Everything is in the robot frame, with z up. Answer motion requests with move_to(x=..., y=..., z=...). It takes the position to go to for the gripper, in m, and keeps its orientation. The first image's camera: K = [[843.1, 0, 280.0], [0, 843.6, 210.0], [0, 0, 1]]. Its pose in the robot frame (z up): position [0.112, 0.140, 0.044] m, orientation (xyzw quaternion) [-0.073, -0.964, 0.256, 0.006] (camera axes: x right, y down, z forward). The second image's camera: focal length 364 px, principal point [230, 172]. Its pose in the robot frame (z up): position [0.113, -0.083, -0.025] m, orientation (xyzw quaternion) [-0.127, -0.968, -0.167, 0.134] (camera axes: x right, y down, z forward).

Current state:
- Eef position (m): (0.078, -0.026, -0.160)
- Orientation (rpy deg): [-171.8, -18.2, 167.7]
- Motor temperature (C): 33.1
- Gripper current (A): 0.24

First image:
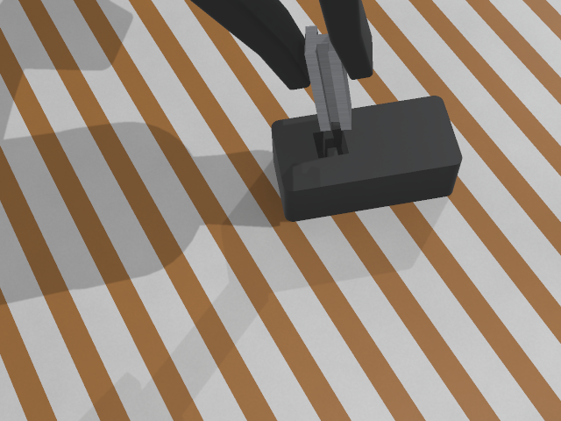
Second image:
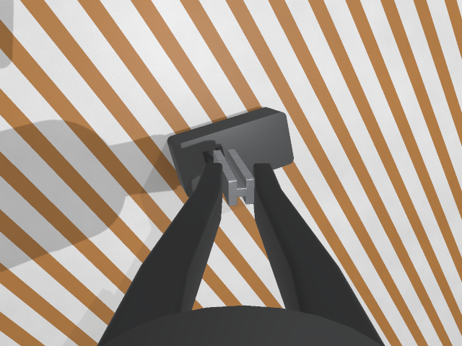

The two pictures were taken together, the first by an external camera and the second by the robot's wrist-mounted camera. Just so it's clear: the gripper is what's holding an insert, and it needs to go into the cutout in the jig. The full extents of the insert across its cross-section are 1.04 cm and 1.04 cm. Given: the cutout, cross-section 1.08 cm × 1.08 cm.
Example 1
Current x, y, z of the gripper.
(0.078, -0.026, -0.160)
